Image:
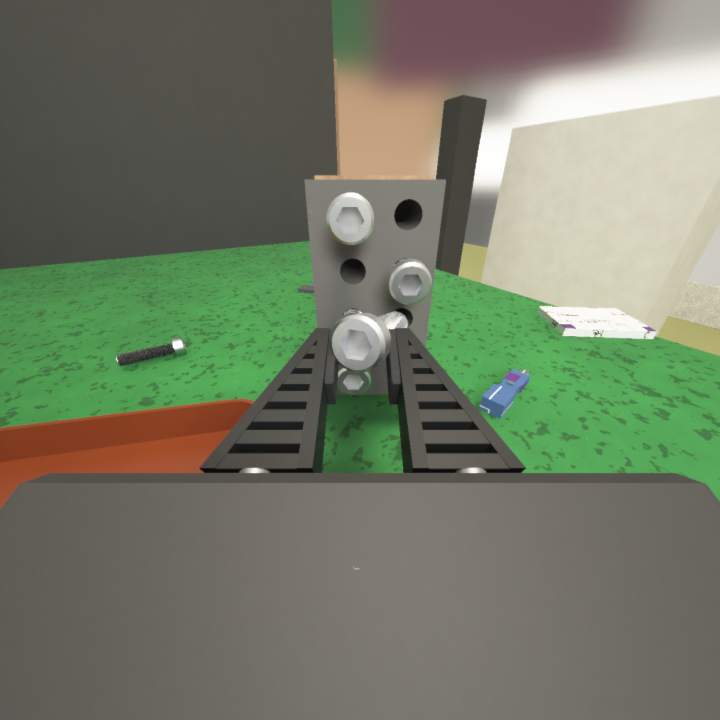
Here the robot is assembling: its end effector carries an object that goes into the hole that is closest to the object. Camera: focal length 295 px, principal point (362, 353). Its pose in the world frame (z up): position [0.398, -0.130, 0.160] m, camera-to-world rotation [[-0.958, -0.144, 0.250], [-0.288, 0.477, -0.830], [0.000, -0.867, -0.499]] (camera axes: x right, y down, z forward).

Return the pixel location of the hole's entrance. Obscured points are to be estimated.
(400, 319)
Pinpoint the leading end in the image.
(396, 323)
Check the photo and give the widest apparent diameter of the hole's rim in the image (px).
24
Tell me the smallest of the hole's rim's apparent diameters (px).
22
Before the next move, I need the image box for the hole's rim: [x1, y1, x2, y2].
[389, 308, 412, 329]
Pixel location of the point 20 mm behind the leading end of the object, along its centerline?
(382, 330)
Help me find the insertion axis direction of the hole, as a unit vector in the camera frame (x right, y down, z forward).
[0.00, -0.50, 0.87]
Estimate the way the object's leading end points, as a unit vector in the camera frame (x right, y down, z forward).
[0.34, -0.21, 0.92]
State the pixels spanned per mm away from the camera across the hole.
2.0
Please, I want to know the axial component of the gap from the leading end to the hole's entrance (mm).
13.8
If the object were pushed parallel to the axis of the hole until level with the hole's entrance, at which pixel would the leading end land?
(392, 310)
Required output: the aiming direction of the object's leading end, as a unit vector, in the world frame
[-0.06, -0.96, -0.27]
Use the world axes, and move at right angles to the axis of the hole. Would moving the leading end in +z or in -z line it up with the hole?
-z
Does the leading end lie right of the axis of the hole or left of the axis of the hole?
left
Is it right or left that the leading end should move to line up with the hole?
right
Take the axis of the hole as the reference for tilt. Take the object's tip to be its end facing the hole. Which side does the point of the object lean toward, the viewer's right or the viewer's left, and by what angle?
The viewer's right, 14.0°
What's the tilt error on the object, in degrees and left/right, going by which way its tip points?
14.0° right
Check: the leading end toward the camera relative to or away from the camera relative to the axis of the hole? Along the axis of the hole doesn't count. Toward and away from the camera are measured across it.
toward
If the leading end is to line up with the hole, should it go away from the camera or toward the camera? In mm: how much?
4.9 mm away
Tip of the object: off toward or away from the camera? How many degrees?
Away, 21.7°
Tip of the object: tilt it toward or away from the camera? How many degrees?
Toward, 21.7°
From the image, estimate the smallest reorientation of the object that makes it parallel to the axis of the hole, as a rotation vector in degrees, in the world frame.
[-15, -5, 20]
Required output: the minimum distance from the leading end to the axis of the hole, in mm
5.5
